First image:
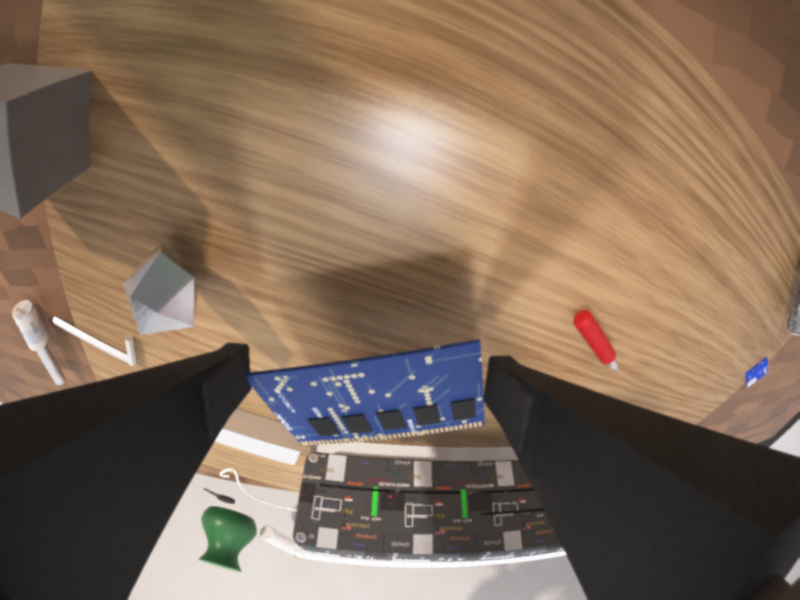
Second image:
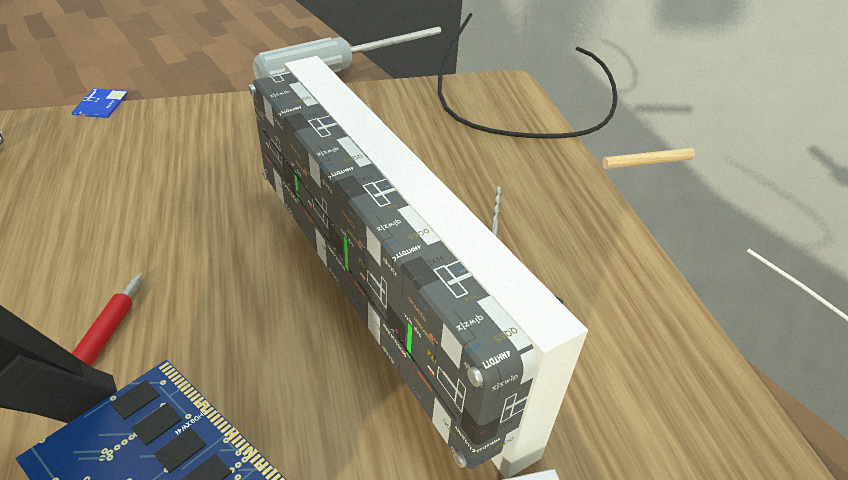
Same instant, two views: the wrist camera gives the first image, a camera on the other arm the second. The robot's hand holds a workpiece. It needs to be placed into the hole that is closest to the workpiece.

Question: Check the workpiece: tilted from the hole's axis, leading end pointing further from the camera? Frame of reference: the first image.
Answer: yes
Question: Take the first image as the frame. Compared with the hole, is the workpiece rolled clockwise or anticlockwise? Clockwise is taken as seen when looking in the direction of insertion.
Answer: anticlockwise
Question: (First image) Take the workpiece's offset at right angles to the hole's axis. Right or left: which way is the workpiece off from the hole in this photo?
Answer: It's off to the left.
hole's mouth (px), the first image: (390, 490)
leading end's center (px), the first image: (389, 437)
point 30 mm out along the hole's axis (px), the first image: (394, 472)
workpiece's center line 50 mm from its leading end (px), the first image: (355, 367)
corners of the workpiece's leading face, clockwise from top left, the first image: (306, 442), (479, 423), (480, 426), (305, 445)
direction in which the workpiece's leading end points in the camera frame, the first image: [0.22, 0.75, 0.62]
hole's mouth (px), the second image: (397, 336)
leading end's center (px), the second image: (233, 426)
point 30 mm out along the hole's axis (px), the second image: (325, 369)
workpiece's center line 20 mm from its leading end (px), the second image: (180, 467)
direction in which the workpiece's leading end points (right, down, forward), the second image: [0.67, -0.47, 0.57]
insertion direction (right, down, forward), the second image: [0.85, -0.33, 0.40]
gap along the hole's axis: 66 mm
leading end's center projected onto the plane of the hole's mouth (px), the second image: (403, 348)
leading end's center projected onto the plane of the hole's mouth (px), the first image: (381, 488)
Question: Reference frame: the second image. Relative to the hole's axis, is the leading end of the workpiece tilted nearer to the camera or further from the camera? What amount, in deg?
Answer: further, 10 degrees
